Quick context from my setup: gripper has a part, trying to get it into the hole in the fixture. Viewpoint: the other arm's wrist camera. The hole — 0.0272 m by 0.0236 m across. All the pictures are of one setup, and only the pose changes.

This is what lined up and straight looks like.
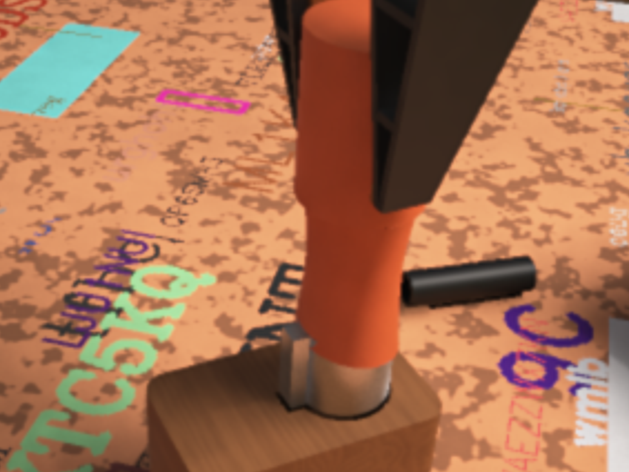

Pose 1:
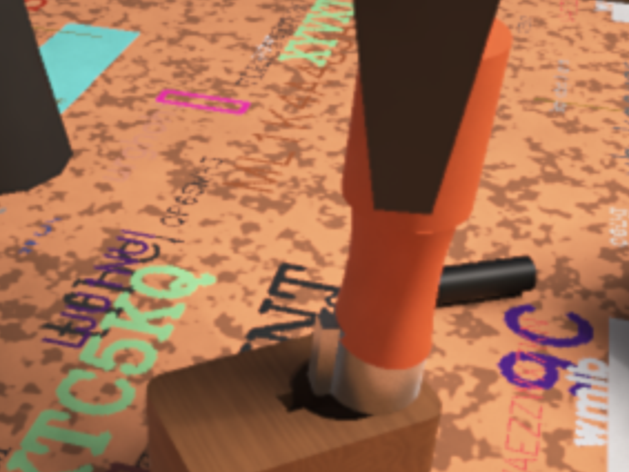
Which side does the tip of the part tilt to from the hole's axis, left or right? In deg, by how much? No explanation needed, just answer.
Left, 3°

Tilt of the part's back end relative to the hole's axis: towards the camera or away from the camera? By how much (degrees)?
Towards, 1°

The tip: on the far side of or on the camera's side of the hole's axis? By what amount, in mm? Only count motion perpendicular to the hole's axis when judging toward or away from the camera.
Far side, 2 mm
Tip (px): (371, 382)
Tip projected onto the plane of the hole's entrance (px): (371, 385)
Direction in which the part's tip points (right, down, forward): [-0.07, 0.79, 0.61]

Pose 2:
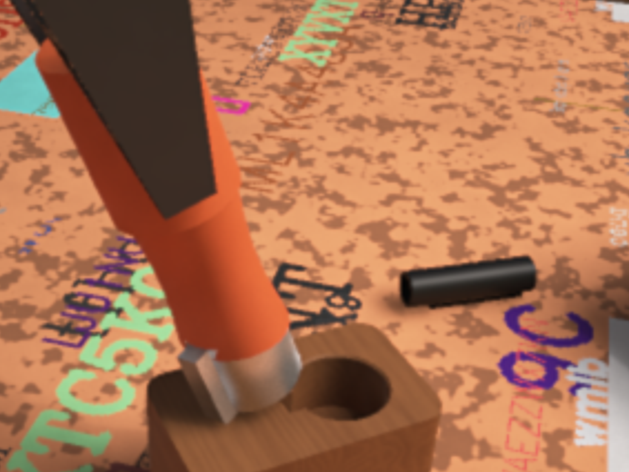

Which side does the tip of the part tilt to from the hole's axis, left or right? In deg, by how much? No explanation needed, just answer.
Right, 19°

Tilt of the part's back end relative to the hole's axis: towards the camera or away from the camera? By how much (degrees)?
Towards, 4°

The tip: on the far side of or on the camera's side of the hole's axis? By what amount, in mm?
Camera's side, 4 mm
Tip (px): (255, 378)
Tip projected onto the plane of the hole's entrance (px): (255, 391)
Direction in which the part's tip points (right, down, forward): [0.30, 0.75, 0.59]

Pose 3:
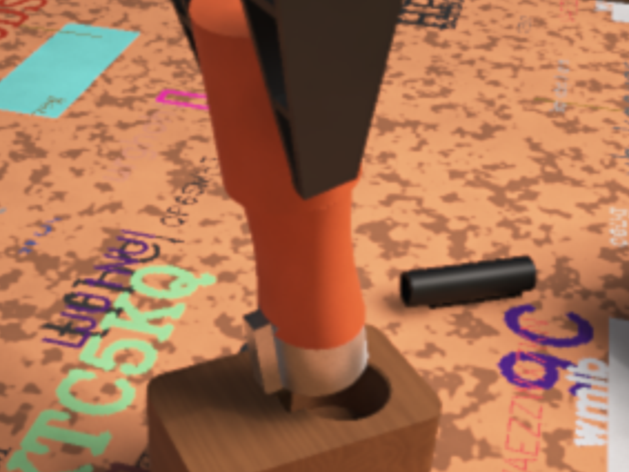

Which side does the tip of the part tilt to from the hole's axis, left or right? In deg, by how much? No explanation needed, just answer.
Right, 9°

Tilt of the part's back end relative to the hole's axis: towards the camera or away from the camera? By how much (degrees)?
Towards, 6°

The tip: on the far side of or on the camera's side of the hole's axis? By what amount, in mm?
Camera's side, 4 mm
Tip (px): (318, 361)
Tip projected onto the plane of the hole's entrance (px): (315, 394)
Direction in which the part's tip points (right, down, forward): [0.14, 0.75, 0.65]

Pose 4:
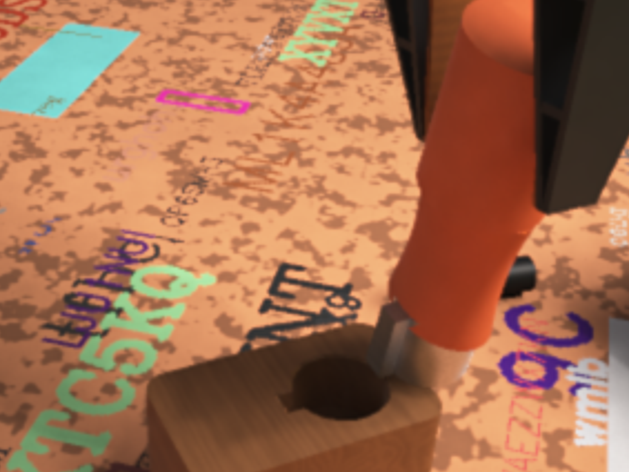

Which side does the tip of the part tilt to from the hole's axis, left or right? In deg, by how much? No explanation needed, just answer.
Left, 7°

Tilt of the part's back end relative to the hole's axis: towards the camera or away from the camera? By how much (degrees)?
Towards, 9°

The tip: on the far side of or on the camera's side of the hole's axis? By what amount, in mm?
Far side, 13 mm
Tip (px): (422, 353)
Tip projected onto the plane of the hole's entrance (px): (420, 362)
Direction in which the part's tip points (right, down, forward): [-0.12, 0.69, 0.71]

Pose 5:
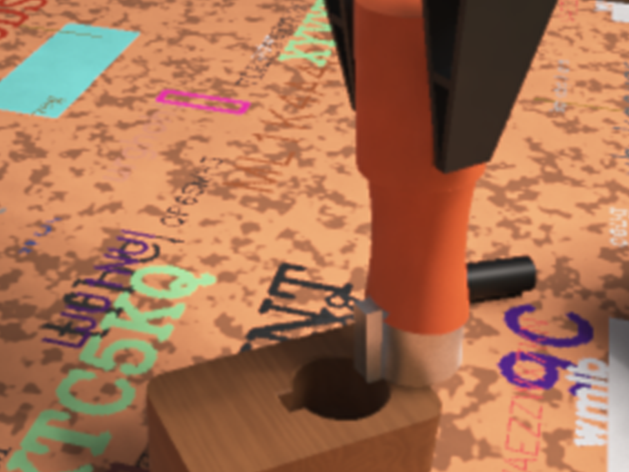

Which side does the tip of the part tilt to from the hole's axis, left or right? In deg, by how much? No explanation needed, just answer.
Right, 5°

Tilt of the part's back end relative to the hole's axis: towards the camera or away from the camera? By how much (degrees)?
Away, 2°

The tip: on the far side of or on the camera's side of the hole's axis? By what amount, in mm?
Far side, 12 mm
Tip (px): (414, 359)
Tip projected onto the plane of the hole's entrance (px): (413, 364)
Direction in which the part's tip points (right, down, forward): [0.06, 0.84, 0.54]
